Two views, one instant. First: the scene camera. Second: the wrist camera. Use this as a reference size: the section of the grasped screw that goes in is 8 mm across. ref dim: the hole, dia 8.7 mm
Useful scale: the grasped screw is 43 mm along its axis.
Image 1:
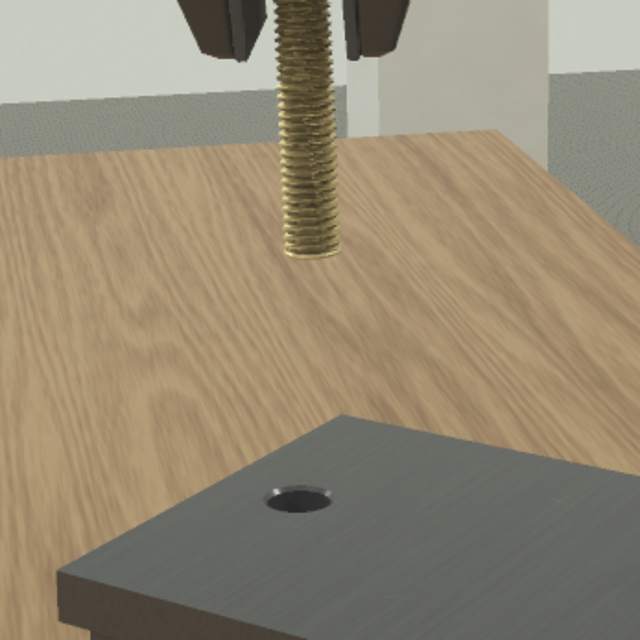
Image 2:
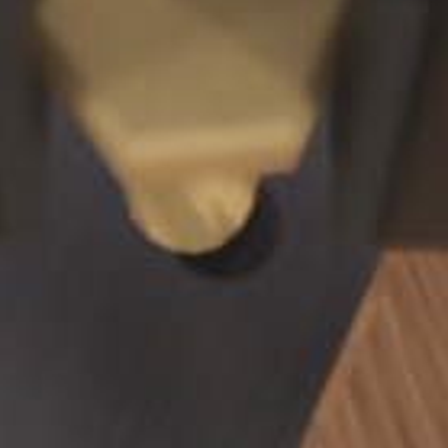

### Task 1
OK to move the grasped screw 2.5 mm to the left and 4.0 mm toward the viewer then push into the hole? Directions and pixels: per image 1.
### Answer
Yes. It's already straight, so go ahead.
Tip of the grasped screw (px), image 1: (312, 252)
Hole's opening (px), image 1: (299, 498)
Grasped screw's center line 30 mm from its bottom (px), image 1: (303, 33)
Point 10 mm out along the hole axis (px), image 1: (297, 429)
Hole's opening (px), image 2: (222, 225)
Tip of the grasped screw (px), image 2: (190, 191)
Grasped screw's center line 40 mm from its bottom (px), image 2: (194, 19)
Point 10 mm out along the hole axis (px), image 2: (221, 200)
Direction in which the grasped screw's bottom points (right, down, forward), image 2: [-0.13, 0.18, 0.97]
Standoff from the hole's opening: 33.5 mm
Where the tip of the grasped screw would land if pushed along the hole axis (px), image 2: (200, 277)
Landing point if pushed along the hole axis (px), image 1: (317, 487)

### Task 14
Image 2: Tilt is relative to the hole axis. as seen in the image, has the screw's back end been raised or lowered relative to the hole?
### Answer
it's been lowered.
